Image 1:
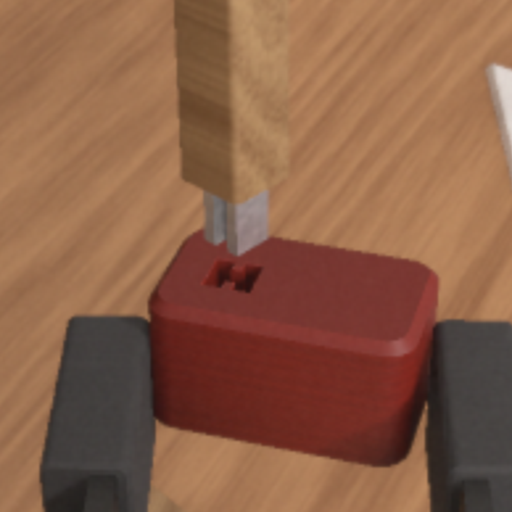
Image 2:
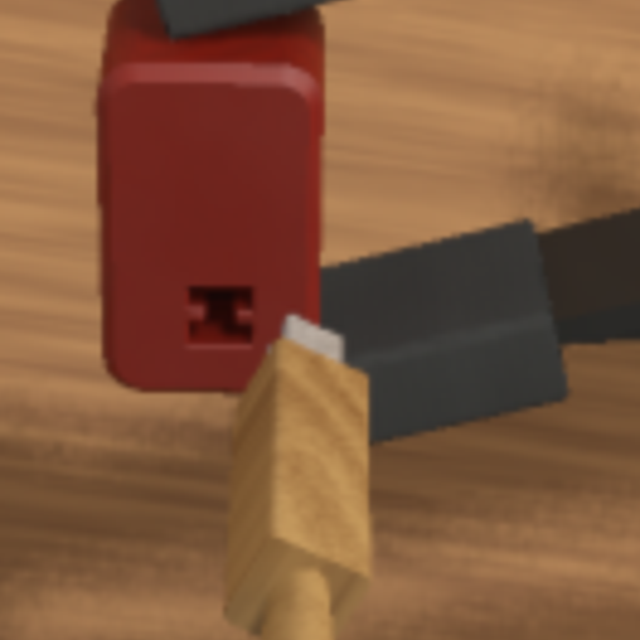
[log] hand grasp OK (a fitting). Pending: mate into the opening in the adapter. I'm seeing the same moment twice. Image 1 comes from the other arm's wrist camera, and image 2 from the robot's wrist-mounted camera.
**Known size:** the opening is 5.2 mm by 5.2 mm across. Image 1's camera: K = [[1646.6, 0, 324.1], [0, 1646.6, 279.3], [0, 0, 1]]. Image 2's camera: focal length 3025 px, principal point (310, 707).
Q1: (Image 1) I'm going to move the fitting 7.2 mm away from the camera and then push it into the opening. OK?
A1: Not yet. Twist the fitting 26.8 degrees counterclockwise, as seen from its back end. Then make that move, and push it straight in.
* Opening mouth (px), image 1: (233, 274)
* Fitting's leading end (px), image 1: (236, 239)
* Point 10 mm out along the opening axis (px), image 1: (232, 195)
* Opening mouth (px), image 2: (219, 316)
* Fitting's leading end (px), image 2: (302, 346)
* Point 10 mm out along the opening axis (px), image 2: (215, 378)
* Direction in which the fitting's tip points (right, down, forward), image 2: [0.01, -0.60, 0.80]
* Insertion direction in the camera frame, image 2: [0.01, -0.59, 0.81]
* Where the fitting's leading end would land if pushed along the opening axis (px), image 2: (302, 291)
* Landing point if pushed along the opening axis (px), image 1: (236, 313)
